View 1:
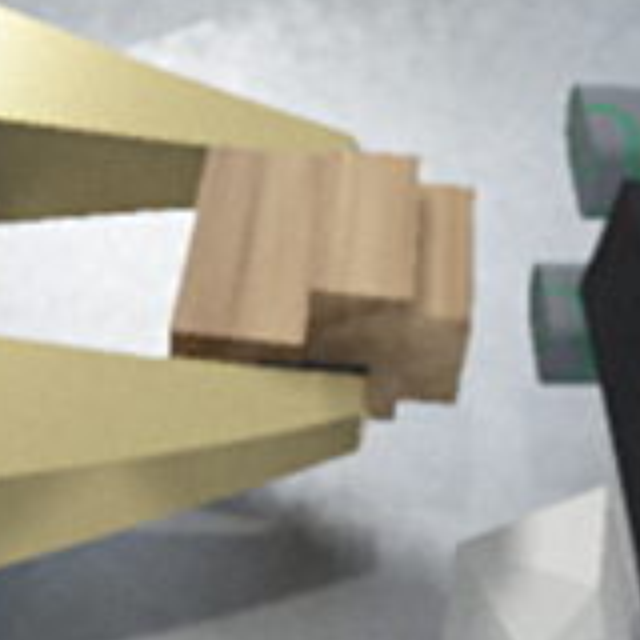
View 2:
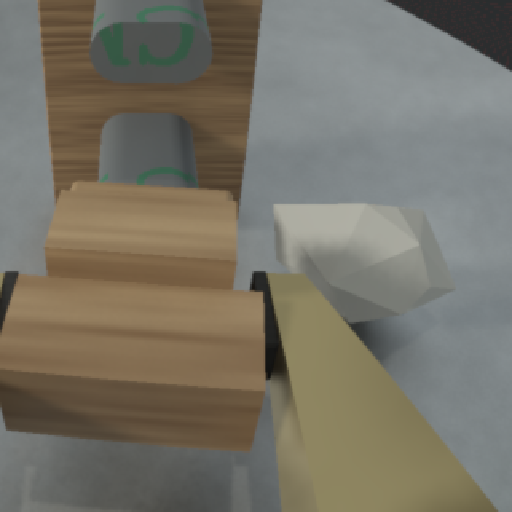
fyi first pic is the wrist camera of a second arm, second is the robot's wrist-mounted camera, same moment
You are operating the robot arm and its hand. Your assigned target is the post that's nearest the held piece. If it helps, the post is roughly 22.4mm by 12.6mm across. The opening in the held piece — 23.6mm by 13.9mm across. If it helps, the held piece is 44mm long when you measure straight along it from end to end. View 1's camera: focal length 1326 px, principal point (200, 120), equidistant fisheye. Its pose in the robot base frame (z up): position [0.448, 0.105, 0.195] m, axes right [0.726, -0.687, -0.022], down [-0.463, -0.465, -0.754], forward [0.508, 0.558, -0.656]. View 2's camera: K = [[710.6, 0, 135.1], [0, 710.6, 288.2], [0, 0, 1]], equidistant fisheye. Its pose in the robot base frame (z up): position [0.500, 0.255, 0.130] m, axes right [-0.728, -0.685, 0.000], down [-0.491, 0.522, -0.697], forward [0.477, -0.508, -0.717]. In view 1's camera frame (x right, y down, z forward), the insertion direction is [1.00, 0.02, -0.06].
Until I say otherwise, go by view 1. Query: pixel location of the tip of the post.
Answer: (538, 323)
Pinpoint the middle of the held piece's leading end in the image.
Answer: (466, 295)
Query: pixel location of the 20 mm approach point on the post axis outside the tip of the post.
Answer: (416, 322)
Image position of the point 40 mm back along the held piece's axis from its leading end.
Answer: (213, 270)
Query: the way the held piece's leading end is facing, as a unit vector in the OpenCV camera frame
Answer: [0.99, 0.09, -0.13]
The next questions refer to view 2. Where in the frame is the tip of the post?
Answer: (148, 212)
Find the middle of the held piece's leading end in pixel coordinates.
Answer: (151, 226)
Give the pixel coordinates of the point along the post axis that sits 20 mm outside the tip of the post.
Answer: (150, 278)
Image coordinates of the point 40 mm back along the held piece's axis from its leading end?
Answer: (128, 394)
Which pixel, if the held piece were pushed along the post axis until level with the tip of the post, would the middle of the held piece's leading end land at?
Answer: (150, 186)
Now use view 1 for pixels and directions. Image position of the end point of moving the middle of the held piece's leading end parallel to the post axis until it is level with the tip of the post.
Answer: (545, 295)
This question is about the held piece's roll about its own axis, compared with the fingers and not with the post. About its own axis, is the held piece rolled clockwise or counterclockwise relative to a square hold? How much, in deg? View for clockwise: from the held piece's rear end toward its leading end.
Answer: 0 degrees
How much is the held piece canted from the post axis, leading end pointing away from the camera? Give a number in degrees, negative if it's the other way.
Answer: -4
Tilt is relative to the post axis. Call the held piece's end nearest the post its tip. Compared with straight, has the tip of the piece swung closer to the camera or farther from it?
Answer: closer
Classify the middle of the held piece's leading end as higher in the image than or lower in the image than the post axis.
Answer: higher
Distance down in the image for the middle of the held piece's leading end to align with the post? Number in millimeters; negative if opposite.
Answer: +4
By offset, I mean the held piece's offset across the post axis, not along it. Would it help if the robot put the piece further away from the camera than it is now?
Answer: Yes
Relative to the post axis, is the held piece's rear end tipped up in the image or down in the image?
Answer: up
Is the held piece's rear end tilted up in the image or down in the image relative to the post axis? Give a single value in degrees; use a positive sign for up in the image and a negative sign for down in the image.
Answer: +5
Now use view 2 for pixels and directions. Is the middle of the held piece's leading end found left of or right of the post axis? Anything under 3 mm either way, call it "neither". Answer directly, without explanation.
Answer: neither
